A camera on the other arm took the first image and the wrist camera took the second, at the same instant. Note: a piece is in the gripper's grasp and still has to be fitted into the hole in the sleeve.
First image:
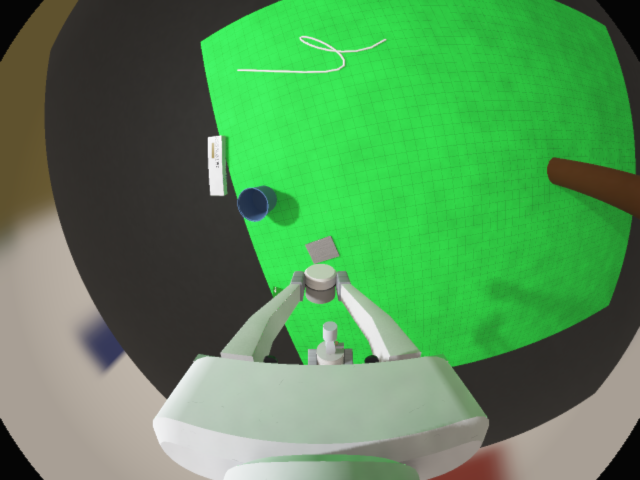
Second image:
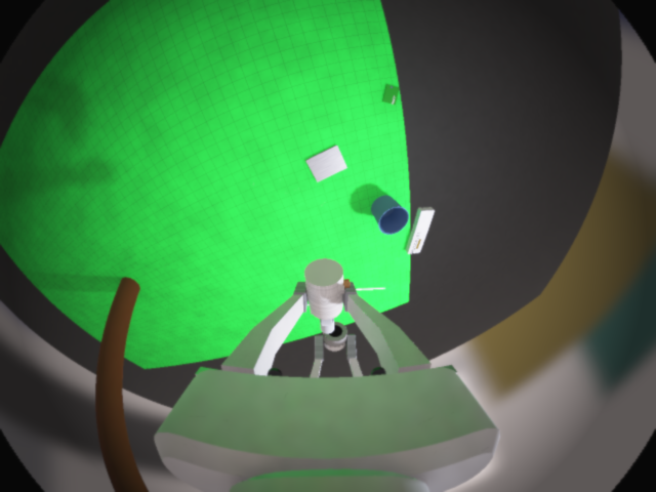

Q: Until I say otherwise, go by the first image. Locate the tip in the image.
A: (330, 326)
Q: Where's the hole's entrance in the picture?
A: (320, 294)
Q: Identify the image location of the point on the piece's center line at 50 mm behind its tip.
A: (330, 358)
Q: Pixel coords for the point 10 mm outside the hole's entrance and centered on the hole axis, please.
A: (320, 303)
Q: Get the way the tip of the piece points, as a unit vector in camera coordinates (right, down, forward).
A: [-0.03, -0.91, -0.41]
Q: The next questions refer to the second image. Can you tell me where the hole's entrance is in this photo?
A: (335, 330)
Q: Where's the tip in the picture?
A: (327, 327)
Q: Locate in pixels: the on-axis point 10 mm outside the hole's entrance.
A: (335, 325)
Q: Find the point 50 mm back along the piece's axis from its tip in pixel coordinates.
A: (325, 294)
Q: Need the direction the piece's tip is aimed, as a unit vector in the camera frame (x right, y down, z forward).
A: [0.03, 0.78, 0.63]
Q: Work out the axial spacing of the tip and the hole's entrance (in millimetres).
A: 26.3 mm
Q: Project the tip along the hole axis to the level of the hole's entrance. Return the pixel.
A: (327, 341)
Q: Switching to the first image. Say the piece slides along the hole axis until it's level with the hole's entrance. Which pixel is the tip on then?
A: (331, 304)
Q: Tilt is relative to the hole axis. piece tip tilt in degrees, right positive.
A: -2
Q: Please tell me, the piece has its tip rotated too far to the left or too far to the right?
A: Too far to the left.
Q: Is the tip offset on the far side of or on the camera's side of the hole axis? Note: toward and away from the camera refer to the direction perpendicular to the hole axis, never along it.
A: camera's side
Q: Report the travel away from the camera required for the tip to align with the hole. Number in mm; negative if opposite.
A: 12.2
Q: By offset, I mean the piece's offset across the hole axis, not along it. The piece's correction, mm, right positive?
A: -9.0 mm
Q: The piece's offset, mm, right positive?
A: 9.0 mm
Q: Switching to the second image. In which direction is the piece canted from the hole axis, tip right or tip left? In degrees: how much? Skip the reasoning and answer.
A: right, 2°
